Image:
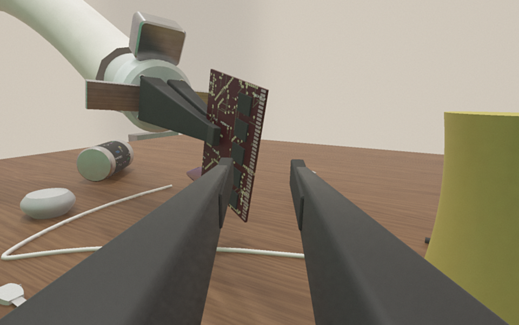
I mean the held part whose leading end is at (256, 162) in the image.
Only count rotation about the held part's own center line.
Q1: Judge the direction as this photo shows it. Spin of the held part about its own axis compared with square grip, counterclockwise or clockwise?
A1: counterclockwise

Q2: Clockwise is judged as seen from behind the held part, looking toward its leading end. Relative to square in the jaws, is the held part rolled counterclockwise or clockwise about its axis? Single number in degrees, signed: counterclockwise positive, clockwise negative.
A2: -3
